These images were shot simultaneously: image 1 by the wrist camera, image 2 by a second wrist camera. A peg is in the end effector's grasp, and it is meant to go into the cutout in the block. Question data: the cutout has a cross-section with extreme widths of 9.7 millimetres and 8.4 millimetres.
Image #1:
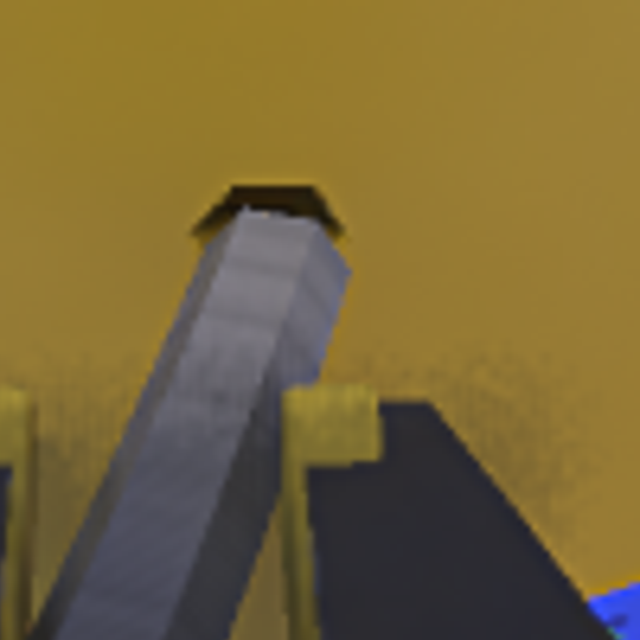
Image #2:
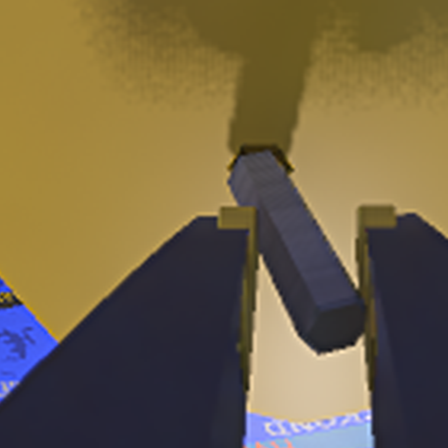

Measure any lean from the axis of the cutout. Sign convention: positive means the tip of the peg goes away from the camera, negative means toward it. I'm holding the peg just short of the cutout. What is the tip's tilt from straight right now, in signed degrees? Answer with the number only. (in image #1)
-4
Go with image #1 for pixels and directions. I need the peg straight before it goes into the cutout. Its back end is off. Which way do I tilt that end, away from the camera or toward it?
Toward the camera.
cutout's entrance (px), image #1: [268, 239]
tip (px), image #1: [280, 252]
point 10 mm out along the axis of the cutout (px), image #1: [280, 344]
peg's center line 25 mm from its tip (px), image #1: [157, 568]
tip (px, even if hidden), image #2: [255, 174]
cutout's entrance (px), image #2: [260, 168]
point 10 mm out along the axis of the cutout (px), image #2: [257, 210]
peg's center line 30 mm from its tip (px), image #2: [321, 296]
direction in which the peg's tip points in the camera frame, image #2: [-0.30, -0.47, 0.83]
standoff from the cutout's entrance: 1.4 mm
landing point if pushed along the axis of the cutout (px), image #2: [256, 168]
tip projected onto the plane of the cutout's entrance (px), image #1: [278, 238]
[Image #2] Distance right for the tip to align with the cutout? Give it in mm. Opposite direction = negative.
+0.6
